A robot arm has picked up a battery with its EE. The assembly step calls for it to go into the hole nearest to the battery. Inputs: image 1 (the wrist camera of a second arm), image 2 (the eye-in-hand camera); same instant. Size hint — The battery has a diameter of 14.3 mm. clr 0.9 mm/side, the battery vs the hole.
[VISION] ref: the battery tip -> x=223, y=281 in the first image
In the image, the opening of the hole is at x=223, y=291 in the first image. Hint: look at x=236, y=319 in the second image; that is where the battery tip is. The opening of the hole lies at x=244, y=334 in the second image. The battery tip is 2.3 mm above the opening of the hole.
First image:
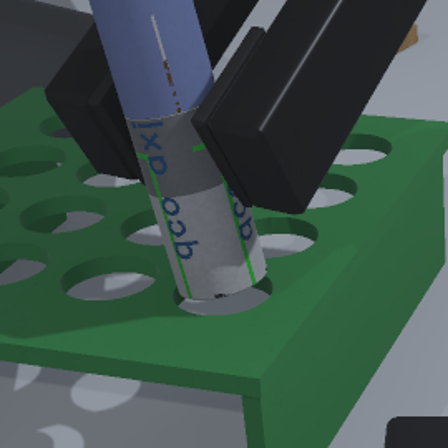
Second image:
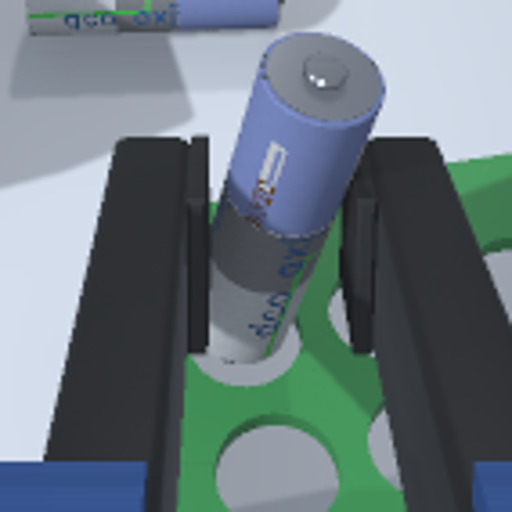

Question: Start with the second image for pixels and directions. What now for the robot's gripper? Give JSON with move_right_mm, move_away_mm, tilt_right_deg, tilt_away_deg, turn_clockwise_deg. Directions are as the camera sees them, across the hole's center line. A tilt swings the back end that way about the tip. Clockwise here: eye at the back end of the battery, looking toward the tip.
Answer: {"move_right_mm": 1.1, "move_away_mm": -0.9, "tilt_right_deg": -11, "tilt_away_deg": -1, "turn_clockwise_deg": 0}
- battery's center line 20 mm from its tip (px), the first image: x=189, y=164
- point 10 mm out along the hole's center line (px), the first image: x=216, y=235
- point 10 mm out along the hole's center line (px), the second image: x=244, y=294
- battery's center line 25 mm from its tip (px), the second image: x=275, y=211
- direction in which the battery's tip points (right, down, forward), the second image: [-0.19, 0.69, 0.70]
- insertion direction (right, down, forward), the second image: [0.00, 0.69, 0.72]
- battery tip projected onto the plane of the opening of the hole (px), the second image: x=236, y=328
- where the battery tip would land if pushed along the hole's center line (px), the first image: x=225, y=294
